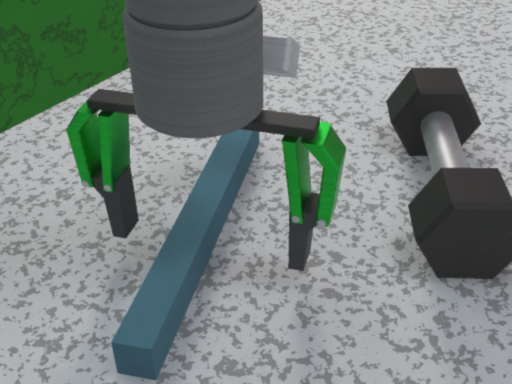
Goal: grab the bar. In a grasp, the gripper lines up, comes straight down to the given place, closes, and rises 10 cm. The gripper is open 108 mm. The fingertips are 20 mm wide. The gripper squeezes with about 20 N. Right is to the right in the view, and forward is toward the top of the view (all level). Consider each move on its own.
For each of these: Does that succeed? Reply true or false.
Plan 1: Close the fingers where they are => true
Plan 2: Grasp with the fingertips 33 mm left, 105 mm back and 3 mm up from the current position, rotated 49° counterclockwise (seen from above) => false
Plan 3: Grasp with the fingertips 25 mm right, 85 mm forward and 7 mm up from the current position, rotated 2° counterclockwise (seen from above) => true
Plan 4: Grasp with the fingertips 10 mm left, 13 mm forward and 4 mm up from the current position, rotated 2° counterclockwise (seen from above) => true
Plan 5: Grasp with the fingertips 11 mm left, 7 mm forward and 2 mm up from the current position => true
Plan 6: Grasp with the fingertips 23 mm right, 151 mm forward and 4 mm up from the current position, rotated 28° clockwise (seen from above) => false
